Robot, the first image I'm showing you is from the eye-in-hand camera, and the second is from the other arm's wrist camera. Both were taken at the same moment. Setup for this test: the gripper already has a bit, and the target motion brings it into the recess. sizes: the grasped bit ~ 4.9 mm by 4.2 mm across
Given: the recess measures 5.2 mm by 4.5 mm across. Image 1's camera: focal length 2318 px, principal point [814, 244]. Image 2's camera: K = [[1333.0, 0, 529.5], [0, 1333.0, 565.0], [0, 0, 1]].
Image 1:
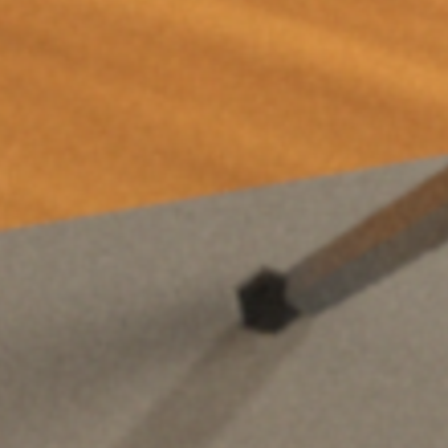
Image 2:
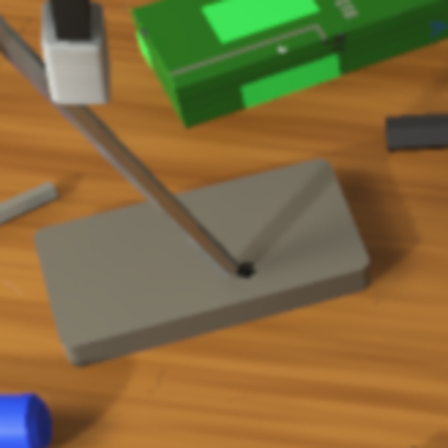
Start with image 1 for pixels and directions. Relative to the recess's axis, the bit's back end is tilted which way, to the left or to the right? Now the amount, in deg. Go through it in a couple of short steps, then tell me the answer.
Leading end at [311, 288]
20 mm back along its center line: [404, 232]
If it were straight, that would be at [297, 242]
The difference has a component of 106.2 px to the right
At about 14.69 px/mm, that's 106.2 / 14.69 = 7.2 mm
Its back end leans asin(7.2 / 20) = 21° that way, so its leading end points to the left
Answer: Right, 21°
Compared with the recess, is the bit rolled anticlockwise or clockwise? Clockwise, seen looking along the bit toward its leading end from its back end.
Clockwise
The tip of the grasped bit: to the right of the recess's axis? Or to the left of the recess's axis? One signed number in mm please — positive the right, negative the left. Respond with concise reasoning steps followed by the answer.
Leading end at [311, 288], recess at [267, 302]
Gap along the axis ≈ 1.9 mm
Pushed straight in, it lands at [313, 292]
Its miss has a component of 45.2 px to the right
Scale that way ≈ 13.14 px/mm
Offset = 45.2 / 13.14 = 3.4 mm
Answer: +3.4
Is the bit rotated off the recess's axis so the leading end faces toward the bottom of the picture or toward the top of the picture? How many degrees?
Down, 3°
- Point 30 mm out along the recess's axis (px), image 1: [235, 232]
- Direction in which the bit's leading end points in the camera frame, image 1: [-0.51, 0.21, 0.84]
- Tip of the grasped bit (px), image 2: [230, 268]
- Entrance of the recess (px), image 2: [246, 269]
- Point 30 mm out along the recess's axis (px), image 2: [223, 179]
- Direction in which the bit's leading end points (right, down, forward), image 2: [0.33, 0.34, 0.88]
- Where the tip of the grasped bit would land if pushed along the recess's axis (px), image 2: [231, 273]
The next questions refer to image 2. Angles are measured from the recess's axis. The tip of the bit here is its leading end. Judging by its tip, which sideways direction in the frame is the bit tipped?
Right
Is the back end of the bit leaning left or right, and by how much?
Left, 22°
